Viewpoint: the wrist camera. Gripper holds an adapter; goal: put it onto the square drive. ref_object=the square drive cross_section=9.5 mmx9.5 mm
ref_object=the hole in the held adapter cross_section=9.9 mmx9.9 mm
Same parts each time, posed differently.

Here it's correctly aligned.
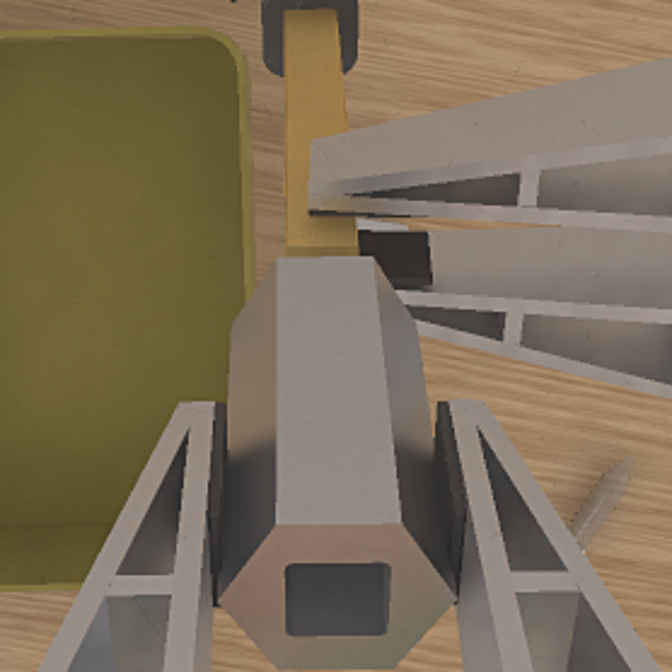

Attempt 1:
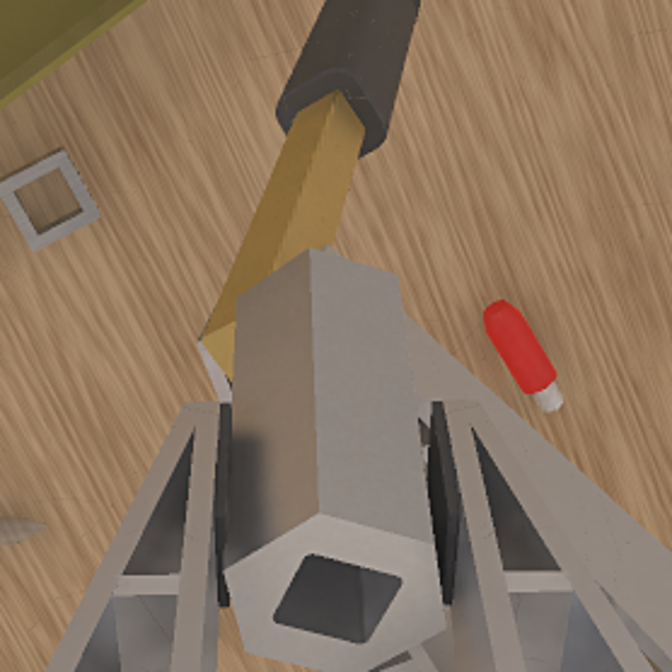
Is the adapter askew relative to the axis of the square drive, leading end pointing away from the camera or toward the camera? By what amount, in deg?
toward, 2°
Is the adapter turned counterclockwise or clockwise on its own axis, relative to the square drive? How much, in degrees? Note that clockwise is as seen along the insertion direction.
counterclockwise, 35°
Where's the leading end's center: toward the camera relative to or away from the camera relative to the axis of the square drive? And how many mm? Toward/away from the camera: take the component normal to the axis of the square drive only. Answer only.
toward, 9 mm
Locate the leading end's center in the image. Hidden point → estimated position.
(323, 323)
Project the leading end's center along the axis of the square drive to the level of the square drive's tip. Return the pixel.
(327, 310)
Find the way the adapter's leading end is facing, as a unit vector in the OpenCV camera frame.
[-0.01, -0.56, 0.83]

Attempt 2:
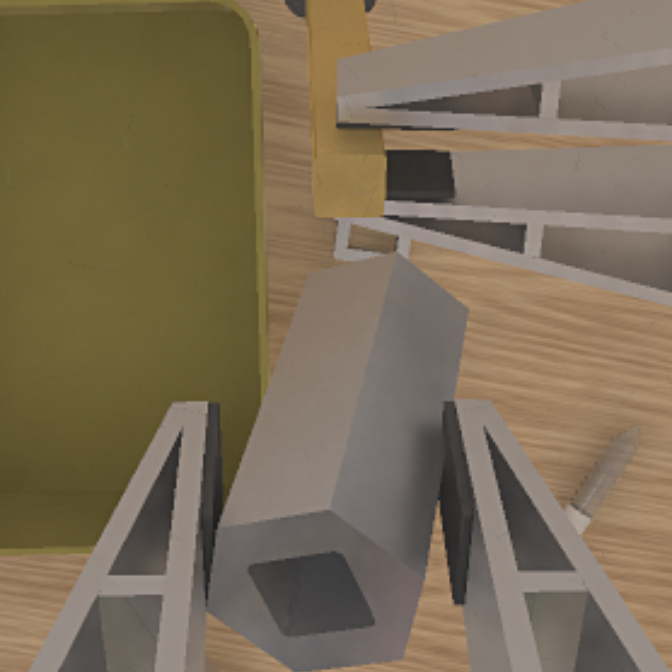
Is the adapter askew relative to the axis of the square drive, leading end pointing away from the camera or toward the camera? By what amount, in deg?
away, 2°
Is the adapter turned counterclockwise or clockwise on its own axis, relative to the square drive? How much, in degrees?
counterclockwise, 22°
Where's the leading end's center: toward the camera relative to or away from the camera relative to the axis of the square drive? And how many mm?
away, 7 mm
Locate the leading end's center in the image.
(380, 326)
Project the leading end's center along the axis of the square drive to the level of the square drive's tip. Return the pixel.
(370, 231)
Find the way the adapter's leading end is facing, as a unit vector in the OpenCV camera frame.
[0.20, -0.54, 0.81]

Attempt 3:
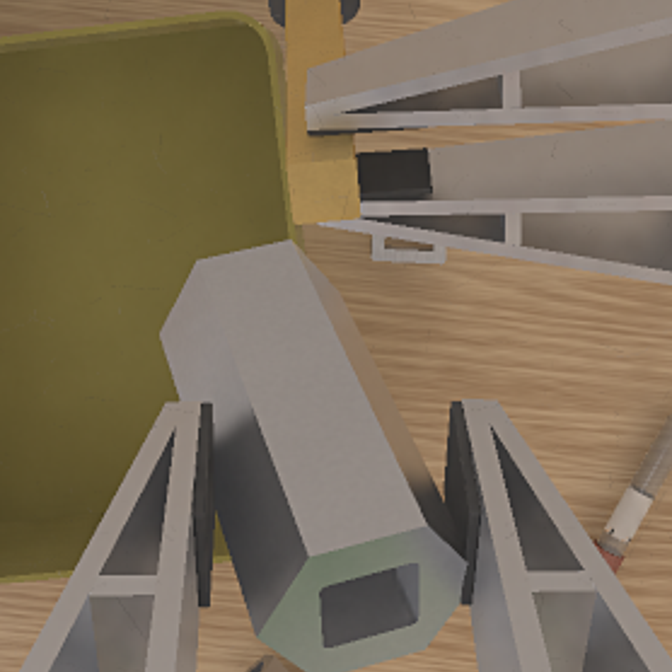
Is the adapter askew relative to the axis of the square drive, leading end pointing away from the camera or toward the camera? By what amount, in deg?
toward, 6°
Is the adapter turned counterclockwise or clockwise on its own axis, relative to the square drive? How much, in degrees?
clockwise, 2°
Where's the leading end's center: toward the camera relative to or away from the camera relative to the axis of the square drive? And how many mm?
away, 2 mm
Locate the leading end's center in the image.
(250, 311)
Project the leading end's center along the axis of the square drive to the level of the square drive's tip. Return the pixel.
(253, 203)
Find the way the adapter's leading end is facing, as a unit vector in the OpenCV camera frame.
[-0.28, -0.62, 0.74]

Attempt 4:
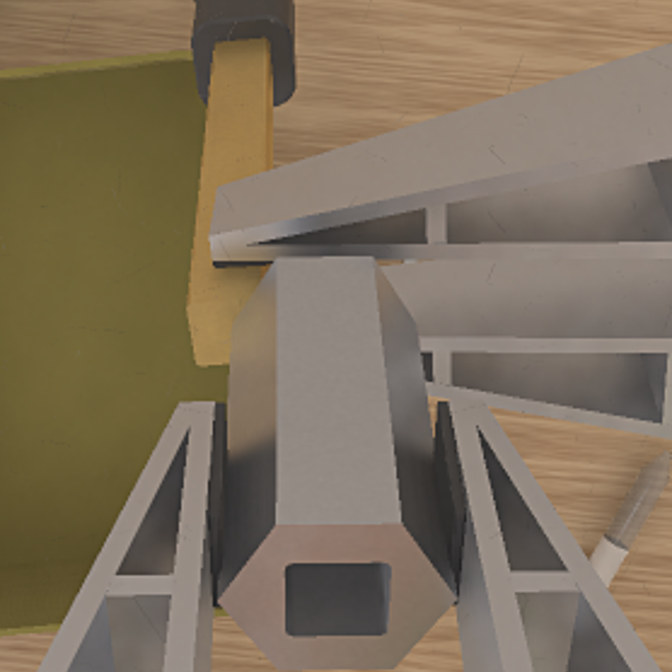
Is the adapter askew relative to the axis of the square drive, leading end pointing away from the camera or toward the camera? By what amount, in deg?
0°
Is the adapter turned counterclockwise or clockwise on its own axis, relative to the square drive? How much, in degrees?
clockwise, 5°
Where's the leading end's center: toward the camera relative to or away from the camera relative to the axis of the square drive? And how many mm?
toward, 2 mm
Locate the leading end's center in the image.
(324, 323)
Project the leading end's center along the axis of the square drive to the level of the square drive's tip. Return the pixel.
(324, 322)
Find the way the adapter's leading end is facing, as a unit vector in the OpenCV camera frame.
[-0.01, -0.56, 0.83]

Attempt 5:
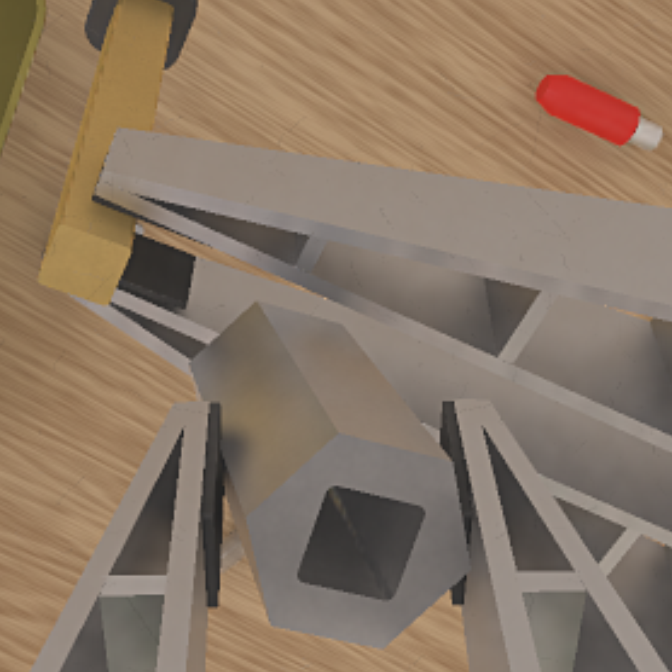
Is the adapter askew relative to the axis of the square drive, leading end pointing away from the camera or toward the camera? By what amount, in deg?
away, 20°
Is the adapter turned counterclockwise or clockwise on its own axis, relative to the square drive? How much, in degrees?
counterclockwise, 3°
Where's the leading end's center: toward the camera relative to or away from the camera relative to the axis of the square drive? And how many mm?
away, 9 mm
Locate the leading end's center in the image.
(274, 384)
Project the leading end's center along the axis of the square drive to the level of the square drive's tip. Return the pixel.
(274, 343)
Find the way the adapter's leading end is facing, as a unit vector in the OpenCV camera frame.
[-0.19, -0.26, 0.95]

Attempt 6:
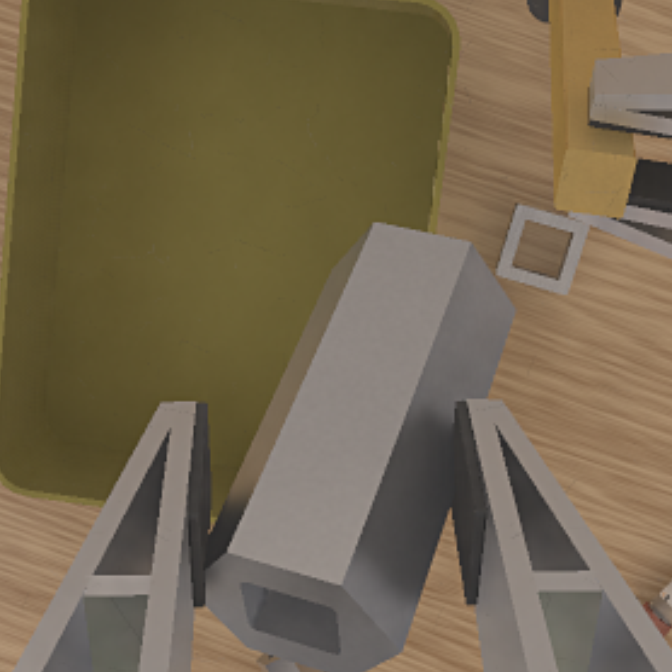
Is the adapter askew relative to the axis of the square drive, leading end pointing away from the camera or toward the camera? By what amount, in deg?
toward, 16°
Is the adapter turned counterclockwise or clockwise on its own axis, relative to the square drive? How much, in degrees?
counterclockwise, 4°
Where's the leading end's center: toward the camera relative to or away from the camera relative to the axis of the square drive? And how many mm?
toward, 2 mm
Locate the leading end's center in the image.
(423, 287)
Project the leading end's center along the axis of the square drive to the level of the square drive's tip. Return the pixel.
(438, 171)
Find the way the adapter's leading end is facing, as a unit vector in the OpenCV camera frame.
[0.34, -0.72, 0.60]

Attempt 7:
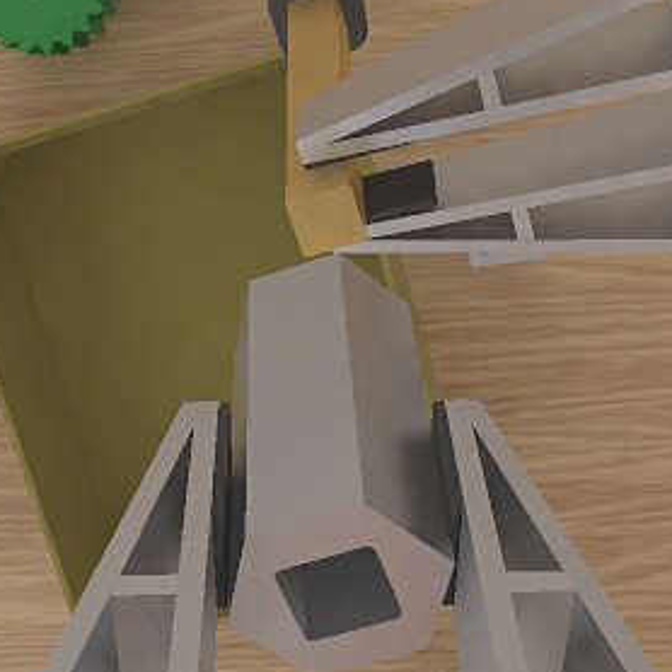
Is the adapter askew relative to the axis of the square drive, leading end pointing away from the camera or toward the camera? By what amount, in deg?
away, 1°
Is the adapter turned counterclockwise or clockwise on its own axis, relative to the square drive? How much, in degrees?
counterclockwise, 2°
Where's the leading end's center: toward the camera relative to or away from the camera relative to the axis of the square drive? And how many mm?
0 mm
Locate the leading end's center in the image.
(320, 329)
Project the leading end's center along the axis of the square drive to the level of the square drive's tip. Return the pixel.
(317, 221)
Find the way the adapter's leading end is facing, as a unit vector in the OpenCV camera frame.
[-0.02, -0.53, 0.85]
